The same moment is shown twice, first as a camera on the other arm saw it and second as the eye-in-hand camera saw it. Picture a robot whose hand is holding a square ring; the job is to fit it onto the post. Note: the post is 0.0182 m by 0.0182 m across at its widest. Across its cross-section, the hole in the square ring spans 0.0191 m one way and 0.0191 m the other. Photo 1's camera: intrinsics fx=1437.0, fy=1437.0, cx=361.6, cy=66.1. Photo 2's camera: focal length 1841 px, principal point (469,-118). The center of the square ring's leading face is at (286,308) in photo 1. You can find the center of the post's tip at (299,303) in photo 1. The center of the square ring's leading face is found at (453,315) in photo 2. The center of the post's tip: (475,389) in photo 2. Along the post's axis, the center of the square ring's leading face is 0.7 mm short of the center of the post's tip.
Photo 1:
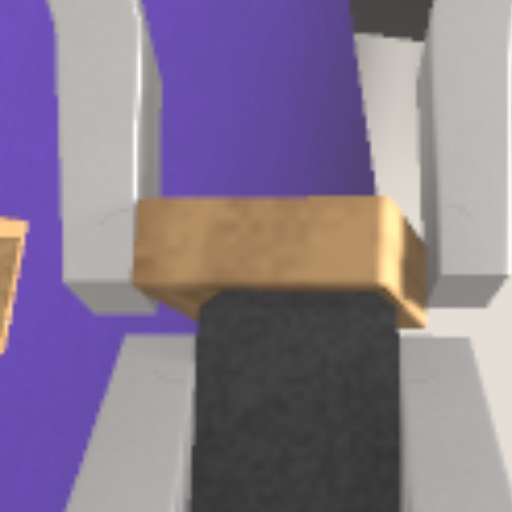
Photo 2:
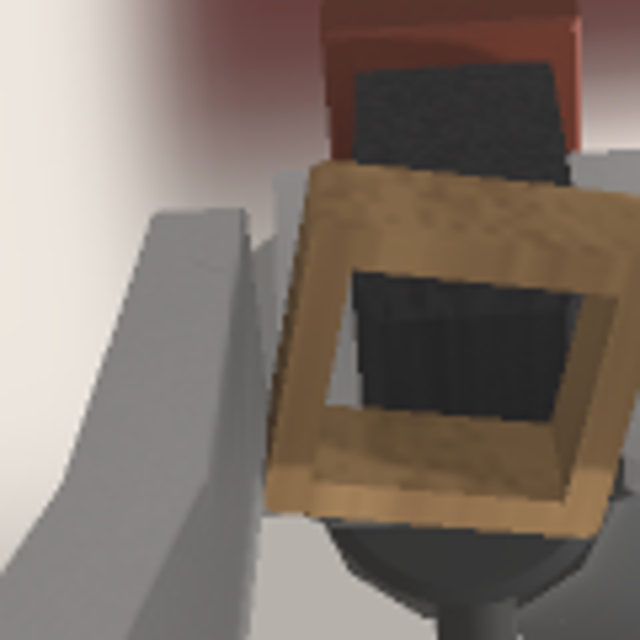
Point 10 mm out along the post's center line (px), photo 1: (301,202)
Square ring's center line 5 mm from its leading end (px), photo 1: (289,260)
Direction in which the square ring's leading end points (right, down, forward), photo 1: [-0.04, 0.94, -0.33]
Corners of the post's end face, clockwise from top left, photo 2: (379,322), (564,310), (567,453), (390,464)
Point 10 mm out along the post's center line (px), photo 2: (482,482)
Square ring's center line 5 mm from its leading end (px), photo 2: (458,358)
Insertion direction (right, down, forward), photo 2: [-0.05, -0.43, 0.90]
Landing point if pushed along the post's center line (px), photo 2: (453,309)
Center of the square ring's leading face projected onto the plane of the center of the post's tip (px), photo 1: (286,315)

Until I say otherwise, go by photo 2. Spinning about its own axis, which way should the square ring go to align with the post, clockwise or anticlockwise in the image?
It should go anticlockwise.

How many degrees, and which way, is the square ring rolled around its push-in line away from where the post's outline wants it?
13° clockwise.

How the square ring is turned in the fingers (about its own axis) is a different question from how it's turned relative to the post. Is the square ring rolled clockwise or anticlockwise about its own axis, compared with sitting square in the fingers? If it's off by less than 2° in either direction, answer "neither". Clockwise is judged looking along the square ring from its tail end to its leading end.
Clockwise

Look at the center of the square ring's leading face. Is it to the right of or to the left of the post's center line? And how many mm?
Left, 1 mm

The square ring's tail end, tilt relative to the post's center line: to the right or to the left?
Right

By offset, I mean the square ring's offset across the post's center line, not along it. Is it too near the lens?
Yes

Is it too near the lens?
Yes
